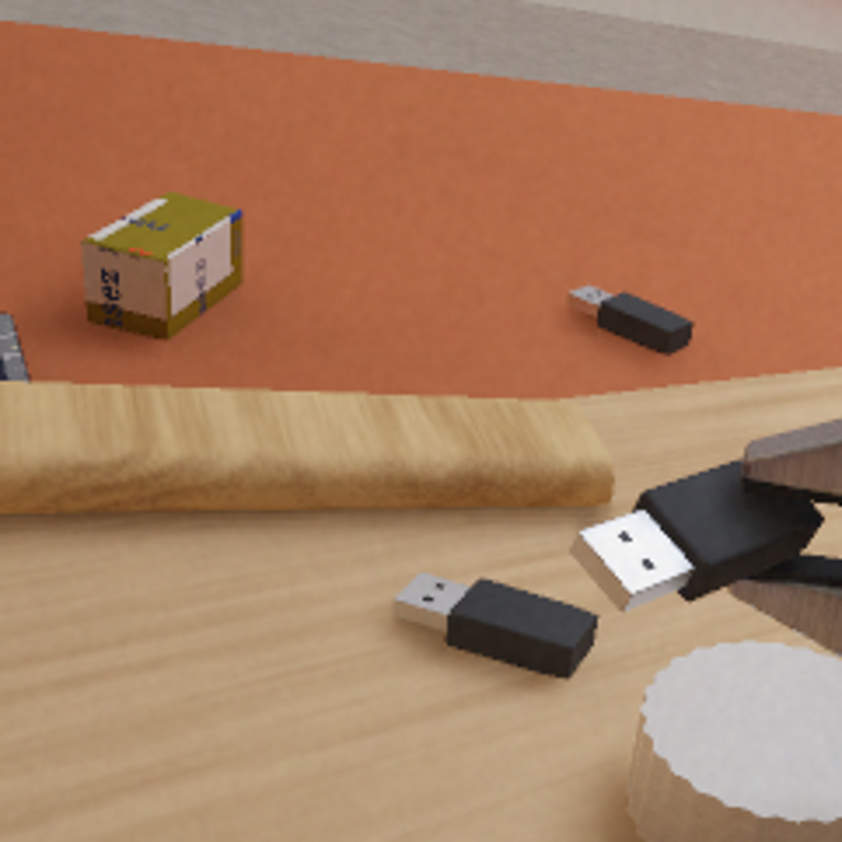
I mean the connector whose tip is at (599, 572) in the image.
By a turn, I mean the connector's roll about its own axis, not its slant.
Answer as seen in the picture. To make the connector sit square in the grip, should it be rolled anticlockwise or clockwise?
anticlockwise
